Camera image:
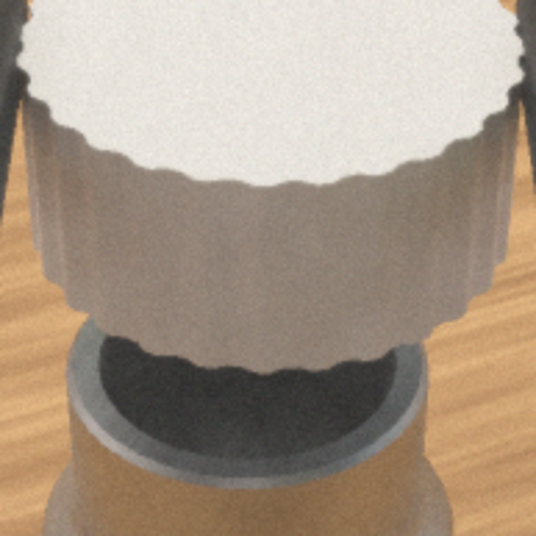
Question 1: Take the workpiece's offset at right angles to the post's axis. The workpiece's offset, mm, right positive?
1.3 mm
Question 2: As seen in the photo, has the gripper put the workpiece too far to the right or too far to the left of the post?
It has put it too far to the right.
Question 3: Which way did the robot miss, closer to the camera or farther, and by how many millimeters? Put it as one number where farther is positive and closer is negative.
+2.6 mm
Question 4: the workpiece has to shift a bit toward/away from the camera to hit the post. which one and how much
toward, 2.6 mm
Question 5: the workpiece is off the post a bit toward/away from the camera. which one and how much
away, 2.6 mm
